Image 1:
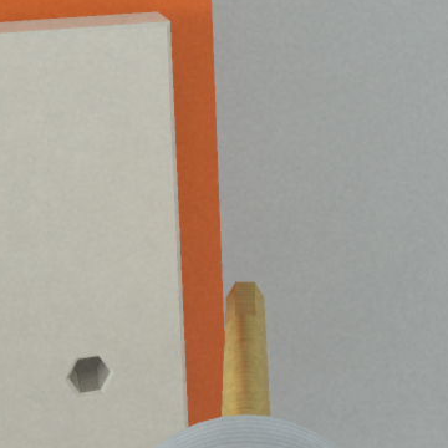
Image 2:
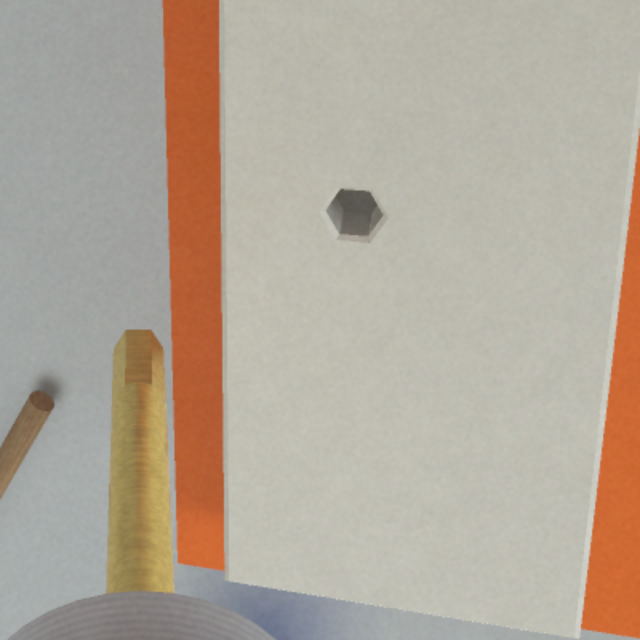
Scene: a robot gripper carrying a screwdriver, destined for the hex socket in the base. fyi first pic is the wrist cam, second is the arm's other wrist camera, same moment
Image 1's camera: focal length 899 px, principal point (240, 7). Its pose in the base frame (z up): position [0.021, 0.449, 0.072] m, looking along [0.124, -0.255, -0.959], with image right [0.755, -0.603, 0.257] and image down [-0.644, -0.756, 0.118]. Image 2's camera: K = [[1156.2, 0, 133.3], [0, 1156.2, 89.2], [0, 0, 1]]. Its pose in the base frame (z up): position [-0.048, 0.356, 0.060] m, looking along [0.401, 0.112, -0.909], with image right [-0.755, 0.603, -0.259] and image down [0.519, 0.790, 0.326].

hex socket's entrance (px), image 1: (89, 376)
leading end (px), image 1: (245, 296)
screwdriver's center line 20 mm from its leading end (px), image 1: (245, 377)
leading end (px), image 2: (138, 346)
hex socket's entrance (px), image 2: (353, 214)
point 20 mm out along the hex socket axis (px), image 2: (333, 316)
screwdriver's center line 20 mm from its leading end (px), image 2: (139, 476)
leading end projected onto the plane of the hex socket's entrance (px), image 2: (159, 303)
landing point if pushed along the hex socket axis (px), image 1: (229, 270)
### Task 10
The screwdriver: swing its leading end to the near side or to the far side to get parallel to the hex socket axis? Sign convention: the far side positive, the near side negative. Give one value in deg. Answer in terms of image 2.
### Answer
-4
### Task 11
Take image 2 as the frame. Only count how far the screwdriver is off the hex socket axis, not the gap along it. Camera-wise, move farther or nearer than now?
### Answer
Nearer
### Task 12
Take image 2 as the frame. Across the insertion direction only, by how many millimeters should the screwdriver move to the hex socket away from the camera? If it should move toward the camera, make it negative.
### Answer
-18 mm
